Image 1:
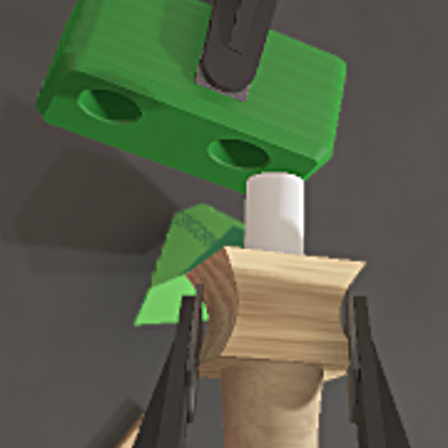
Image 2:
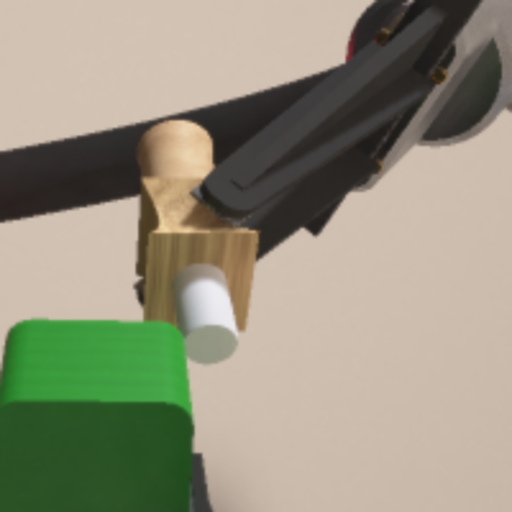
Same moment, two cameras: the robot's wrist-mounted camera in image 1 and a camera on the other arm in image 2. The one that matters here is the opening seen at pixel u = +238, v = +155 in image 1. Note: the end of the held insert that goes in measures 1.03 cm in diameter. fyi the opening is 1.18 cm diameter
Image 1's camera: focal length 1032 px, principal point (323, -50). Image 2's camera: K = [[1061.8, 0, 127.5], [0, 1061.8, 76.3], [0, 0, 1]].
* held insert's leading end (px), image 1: (275, 181)
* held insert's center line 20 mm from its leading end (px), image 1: (273, 296)
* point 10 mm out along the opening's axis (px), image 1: (228, 201)
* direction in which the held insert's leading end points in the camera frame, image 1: [-0.01, -0.86, 0.52]
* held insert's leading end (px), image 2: (210, 344)
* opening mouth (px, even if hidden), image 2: (112, 397)
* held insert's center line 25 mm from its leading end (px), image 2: (192, 250)
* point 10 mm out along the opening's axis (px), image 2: (112, 362)
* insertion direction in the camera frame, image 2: [0.02, 0.34, -0.94]
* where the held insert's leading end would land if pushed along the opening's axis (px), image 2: (216, 384)
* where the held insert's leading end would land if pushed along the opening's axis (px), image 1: (286, 125)
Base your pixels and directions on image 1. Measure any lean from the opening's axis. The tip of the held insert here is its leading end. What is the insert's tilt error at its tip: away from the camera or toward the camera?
The tip is off by 7° toward the camera.
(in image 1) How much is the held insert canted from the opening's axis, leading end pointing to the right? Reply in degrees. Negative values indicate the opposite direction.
-11
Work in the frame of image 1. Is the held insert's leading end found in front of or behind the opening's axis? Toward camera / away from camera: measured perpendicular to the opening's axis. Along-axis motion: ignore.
in front
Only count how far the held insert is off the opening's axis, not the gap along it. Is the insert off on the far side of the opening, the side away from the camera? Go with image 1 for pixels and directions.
No
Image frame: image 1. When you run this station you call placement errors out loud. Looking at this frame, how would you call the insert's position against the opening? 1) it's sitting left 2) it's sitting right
2
